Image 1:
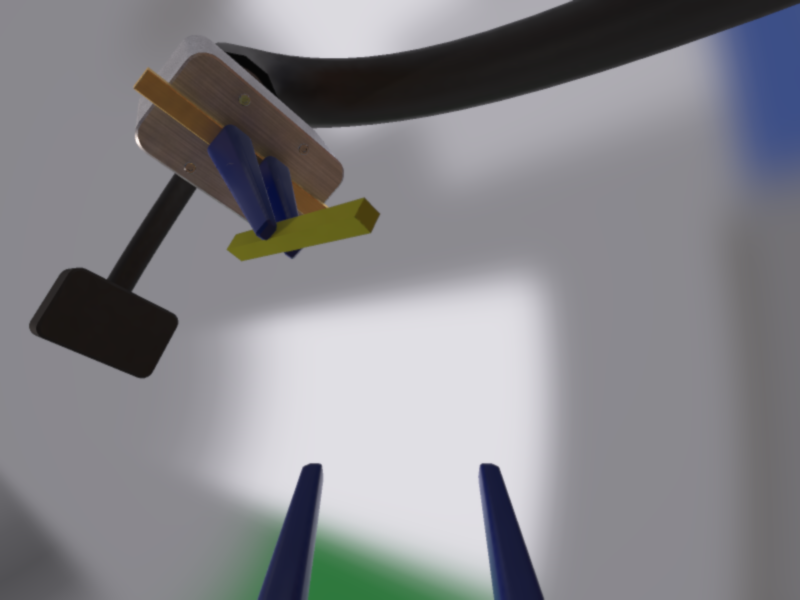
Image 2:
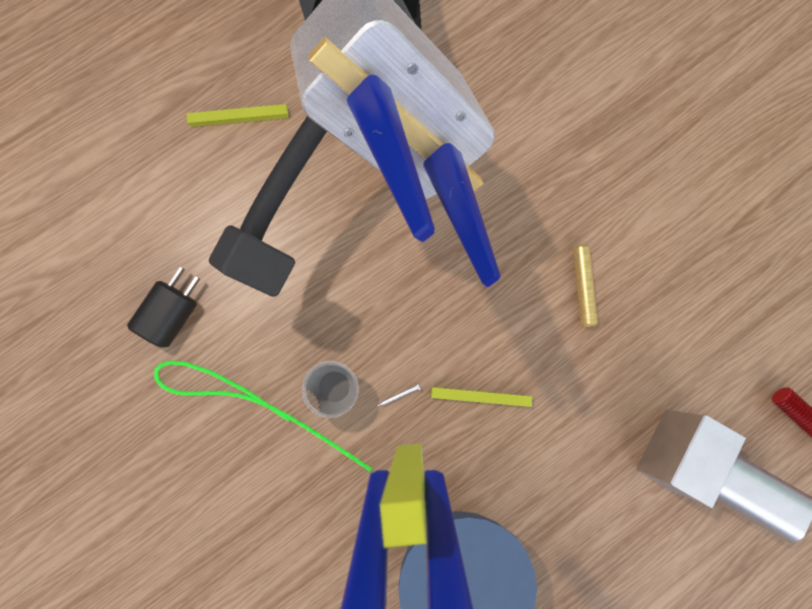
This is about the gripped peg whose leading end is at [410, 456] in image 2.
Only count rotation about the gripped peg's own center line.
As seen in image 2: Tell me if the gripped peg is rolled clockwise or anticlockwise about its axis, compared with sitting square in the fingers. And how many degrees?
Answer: anticlockwise, 6°
